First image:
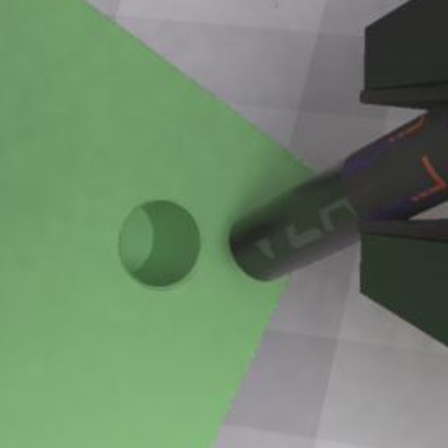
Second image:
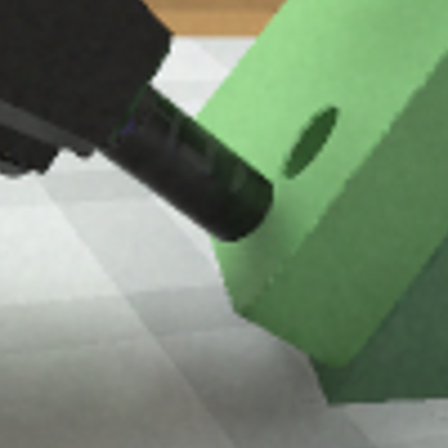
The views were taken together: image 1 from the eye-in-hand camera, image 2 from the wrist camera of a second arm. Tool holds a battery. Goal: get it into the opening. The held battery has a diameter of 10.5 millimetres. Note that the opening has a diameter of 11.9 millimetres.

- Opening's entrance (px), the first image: (163, 244)
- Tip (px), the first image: (259, 247)
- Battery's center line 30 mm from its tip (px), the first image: (397, 177)
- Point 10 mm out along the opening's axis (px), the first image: (203, 249)
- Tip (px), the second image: (244, 210)
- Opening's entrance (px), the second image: (309, 140)
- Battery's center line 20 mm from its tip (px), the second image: (148, 136)
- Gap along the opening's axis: 3.3 mm
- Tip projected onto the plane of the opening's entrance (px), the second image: (263, 221)
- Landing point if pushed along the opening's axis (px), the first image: (246, 246)
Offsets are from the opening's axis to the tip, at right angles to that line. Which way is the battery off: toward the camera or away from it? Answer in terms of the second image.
Toward the camera, 3.5 mm.
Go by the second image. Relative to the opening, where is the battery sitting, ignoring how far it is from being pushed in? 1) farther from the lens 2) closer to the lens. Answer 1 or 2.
2
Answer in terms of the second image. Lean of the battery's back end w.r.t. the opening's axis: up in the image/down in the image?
Up
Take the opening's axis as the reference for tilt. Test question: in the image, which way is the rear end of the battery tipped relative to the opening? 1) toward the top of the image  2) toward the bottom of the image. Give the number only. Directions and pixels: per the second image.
1
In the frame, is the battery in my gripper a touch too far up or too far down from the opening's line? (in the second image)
down
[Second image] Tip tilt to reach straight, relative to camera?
20° toward the camera.
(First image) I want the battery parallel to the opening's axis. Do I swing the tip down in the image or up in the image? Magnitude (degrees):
Up, 21°
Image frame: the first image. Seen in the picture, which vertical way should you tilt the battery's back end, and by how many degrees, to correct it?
Down, 21°
